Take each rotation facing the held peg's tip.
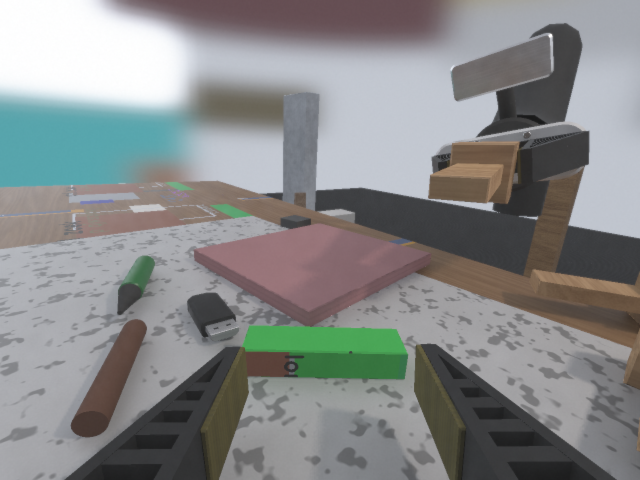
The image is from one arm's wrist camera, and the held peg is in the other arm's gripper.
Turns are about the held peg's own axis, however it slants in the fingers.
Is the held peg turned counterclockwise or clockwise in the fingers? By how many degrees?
Clockwise, 10°
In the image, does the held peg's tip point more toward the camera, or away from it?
Toward
